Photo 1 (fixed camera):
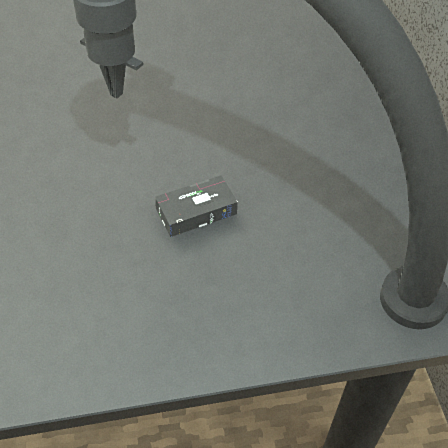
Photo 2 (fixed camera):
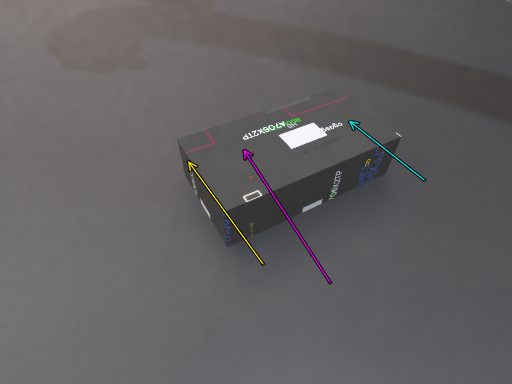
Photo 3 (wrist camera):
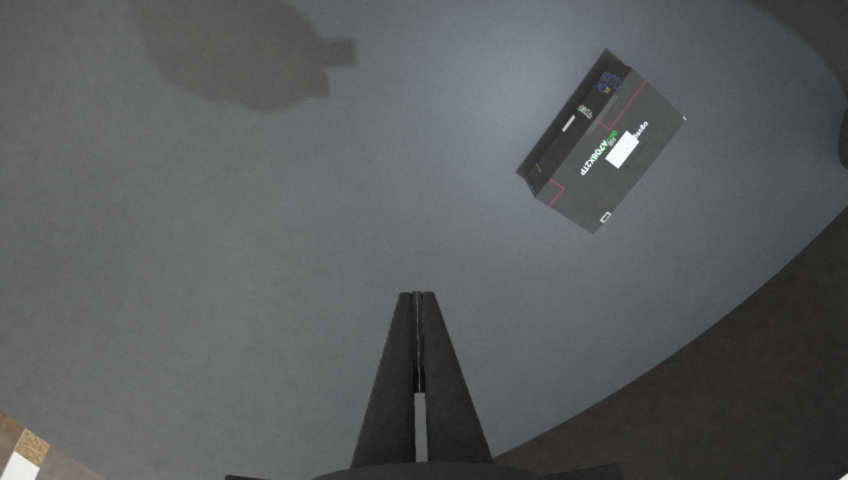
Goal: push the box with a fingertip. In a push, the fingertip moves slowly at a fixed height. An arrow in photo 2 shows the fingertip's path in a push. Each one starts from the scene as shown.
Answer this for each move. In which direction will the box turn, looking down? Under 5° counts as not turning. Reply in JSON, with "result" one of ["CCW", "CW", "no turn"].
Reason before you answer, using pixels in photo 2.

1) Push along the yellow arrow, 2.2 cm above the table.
Center of mass: (287, 157)
Path: (263, 263) to (188, 162)
Looking along the push, its line passes 5.1 cm left of the center of mass.
Pushing on the left turns it clockwise.
Answer: {"result": "CW"}

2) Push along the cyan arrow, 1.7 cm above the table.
Center of mass: (287, 157)
Path: (424, 180) to (349, 121)
Looking along the push, its line passes 5.0 cm right of the center of mass.
Pushing on the right turns it counterclockwise.
Answer: {"result": "CCW"}
